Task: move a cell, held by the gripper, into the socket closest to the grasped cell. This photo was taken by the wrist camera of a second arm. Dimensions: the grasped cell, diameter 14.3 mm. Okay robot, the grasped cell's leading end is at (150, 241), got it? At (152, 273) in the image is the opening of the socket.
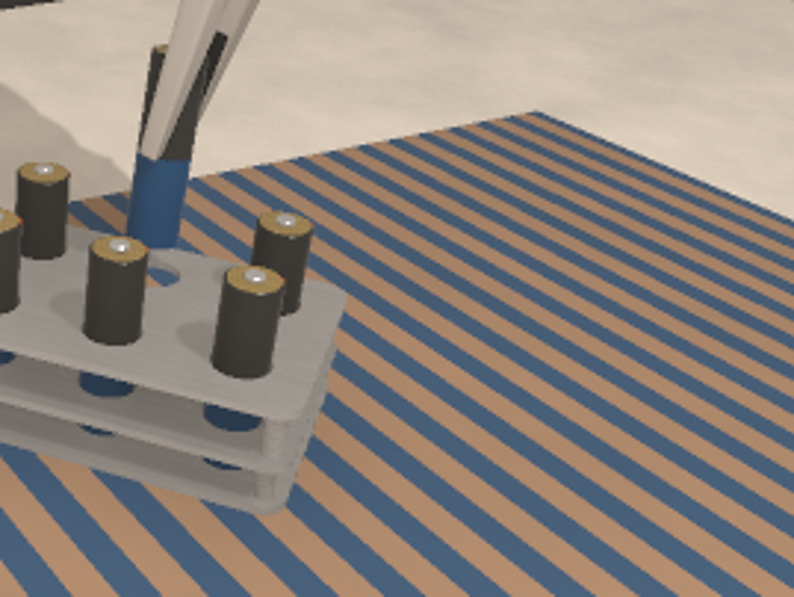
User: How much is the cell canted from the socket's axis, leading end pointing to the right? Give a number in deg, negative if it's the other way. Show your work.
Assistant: Leading end at (150, 241)
20 mm back along its center line: (162, 168)
If it were straight, that would be at (158, 171)
The difference has a component of 3.6 px to the right
At about 3.89 px/mm, that's 3.6 / 3.89 = 0.9 mm
Its back end leans asin(0.9 / 20) = 3° that way, so its leading end points to the left
=> -3

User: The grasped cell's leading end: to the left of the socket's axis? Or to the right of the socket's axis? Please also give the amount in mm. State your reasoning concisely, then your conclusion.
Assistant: Leading end at (150, 241), socket at (152, 273)
Gap along the axis ≈ 8.8 mm
Pushed straight in, it lands at (147, 270)
Its miss has a component of 5.3 px to the left
Scale that way ≈ 3.72 px/mm
Offset = 5.3 / 3.72 = 1.4 mm
=> left, 1.4 mm
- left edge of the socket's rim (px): (124, 270)
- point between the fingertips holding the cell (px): (168, 140)
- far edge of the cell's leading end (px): (151, 232)
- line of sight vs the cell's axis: 71 degrees
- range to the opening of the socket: 31.7 cm
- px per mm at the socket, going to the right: 3.7
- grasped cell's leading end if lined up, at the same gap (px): (155, 244)
